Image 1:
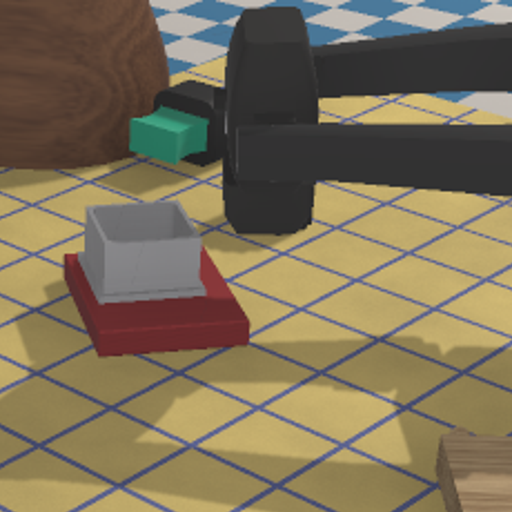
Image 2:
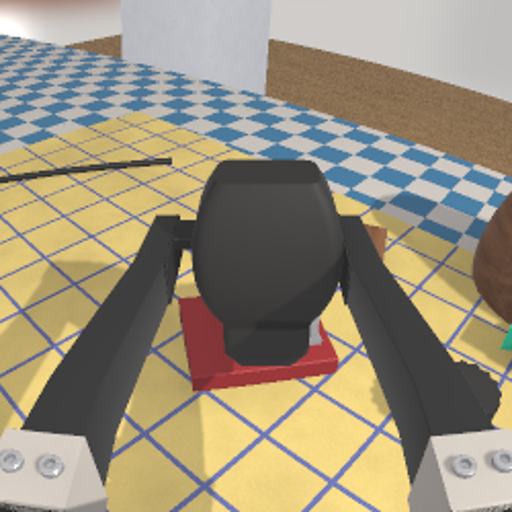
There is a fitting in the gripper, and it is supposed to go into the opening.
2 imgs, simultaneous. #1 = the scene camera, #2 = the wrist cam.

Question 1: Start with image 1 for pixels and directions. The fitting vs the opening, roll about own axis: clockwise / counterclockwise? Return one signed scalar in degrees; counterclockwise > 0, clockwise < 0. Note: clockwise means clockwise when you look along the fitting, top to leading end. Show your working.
Across its leading end, its midline runs from (235, 221) to (295, 220)
Matched to the opening, that would run from (236, 224) to (293, 217)
So it's rolled about 13° clockwise
=> -13

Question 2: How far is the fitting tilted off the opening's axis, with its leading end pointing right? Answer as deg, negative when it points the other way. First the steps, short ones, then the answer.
Leading end at (265, 220)
50 mm back along its center line: (271, 79)
If it were straight, that would be at (277, 76)
The difference has a component of 6.4 px left
At about 3.15 px/mm, that's 6.4 / 3.15 = 2.0 mm
Its top leans asin(2.0 / 50) = 2° that way, so its leading end points right
=> 2

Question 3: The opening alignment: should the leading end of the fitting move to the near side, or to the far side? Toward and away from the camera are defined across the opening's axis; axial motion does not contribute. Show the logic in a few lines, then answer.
Image 1: leading end at (265, 220), opening at (142, 221)
Image 2: leading end at (265, 346), opening at (273, 285)
Let g be the gap along the axis, d the offset away from image 1's camera, and s the offset to the right in image 1
s ≈ 41.2 mm
In image 1 it looks 1.5 mm out along the axis: 0.92 g + 0.4 d - 0.01 s = 1.5
In image 2 it looks -0.6 mm across the axis (right is positive): 1.0 d + 0.04 s = -0.6
Solving: g = 3.1 mm, d = -2.2 mm
=> far side

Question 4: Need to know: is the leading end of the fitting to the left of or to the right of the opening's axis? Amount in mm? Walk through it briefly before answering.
Leading end at (265, 220), opening at (142, 221)
Gap along the axis ≈ 3.1 mm
Pushed straight in, it lands at (264, 229)
Its miss has a component of 122.0 px right
Scale that way ≈ 2.96 px/mm
Offset = 122.0 / 2.96 = 41.2 mm
=> 41.2 mm right

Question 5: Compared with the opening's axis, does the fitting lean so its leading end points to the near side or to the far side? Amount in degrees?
4 deg to the far side

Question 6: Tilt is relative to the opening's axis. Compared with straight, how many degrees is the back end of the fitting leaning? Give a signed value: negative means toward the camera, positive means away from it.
-4°
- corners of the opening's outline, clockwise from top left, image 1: (91, 207), (174, 201), (195, 236), (108, 242)
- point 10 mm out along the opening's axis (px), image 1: (143, 194)
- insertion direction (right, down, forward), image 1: [0.01, 0.83, 0.55]
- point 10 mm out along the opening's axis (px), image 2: (275, 266)
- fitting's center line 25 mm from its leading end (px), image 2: (266, 291)
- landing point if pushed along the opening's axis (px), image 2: (265, 352)
